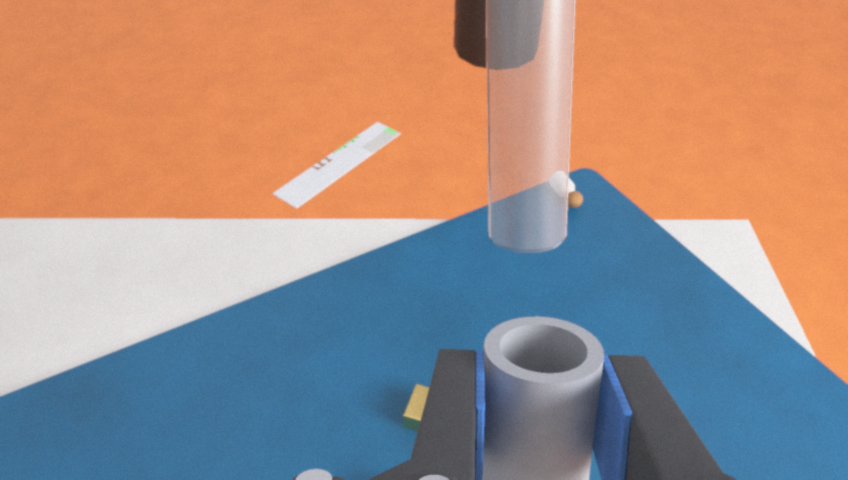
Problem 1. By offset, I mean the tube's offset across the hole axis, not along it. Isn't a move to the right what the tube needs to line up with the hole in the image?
Yes
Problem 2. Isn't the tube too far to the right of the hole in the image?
No
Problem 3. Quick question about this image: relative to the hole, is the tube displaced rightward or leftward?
It's displaced leftward.
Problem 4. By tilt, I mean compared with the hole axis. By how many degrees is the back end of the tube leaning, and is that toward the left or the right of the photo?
2°, toward the left.
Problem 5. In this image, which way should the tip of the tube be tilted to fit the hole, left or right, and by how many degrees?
Left, 2 degrees
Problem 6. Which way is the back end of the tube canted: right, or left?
It's canted left.
